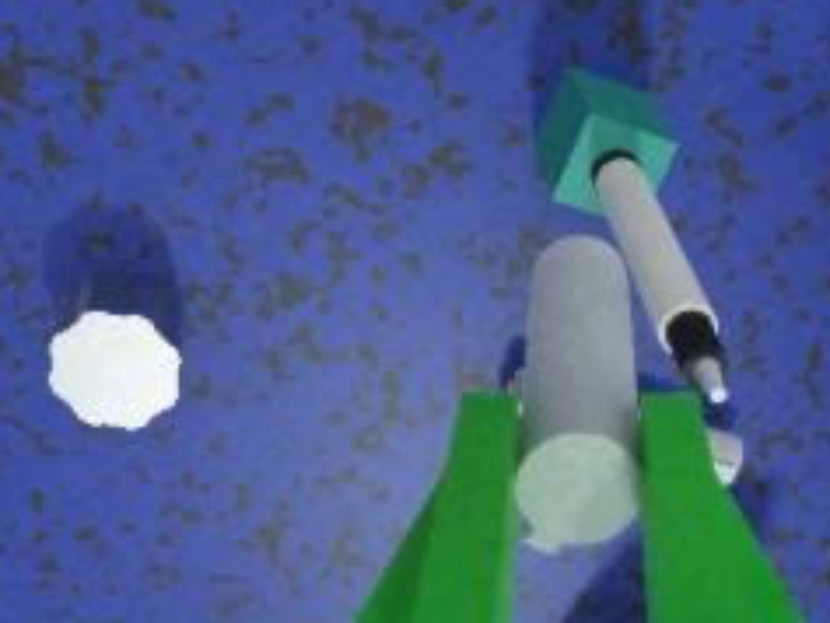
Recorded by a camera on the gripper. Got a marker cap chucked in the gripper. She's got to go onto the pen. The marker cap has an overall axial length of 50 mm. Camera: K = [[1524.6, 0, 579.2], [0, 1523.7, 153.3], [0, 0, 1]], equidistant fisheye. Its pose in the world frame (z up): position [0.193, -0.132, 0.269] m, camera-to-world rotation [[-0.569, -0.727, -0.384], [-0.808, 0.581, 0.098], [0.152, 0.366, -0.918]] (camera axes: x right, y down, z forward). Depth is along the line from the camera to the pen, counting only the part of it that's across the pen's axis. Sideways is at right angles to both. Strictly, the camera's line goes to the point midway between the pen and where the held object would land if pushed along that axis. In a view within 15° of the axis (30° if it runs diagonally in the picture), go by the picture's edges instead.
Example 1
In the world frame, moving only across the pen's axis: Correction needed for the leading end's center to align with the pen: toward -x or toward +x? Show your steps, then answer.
Move to the right ≈ 10.3 mm, along [-0.25, -0.97, 0.00]
Move away from the viewer ≈ 27.5 mm, along [-0.97, 0.25, 0.00]
x: 10.3 × -0.25 + 27.5 × -0.97 = -29.2 mm
Answer: -x
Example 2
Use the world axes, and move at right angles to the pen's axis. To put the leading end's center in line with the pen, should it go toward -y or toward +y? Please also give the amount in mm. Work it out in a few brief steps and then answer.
Move to the right ≈ 10.3 mm, along [-0.25, -0.97, 0.00]
Move away from the viewer ≈ 27.5 mm, along [-0.97, 0.25, 0.00]
y: 10.3 × -0.97 + 27.5 × 0.25 = -3.1 mm
Answer: -y, 3.1 mm
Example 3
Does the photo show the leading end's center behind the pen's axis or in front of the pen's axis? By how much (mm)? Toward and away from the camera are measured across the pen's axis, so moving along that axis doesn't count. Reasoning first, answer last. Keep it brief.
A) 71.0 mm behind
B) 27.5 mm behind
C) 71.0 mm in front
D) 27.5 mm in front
Leading end at [579, 279], pen at [718, 395]
Gap along the axis ≈ 7.5 mm
Pushed straight on, it lands at [570, 252]
Its miss has a component of 189.0 px toward the viewer
Scale that way ≈ 6.87 px/mm
Offset = 189.0 / 6.87 = 27.5 mm
Answer: D
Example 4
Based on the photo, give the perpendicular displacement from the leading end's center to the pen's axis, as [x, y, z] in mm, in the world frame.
[-29.2, -3.1, 0.0]
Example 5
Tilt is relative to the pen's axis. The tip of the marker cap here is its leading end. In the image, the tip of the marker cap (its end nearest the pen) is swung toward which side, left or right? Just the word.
right
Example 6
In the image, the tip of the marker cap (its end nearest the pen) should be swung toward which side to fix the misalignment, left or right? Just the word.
left
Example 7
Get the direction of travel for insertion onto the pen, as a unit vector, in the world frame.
[0.00, 0.00, -1.00]
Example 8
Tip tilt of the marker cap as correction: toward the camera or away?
As correction, the tip should be tilted 8° toward the camera.
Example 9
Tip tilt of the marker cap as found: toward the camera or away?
As found, the tip is tilted 8° away from the camera.
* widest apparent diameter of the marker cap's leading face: 95 px
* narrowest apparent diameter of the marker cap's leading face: 88 px
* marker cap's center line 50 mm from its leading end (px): [579, 488]
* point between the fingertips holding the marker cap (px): [579, 428]
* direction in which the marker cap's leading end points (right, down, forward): [0.00, -0.29, 0.96]
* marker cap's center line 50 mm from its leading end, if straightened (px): [665, 527]
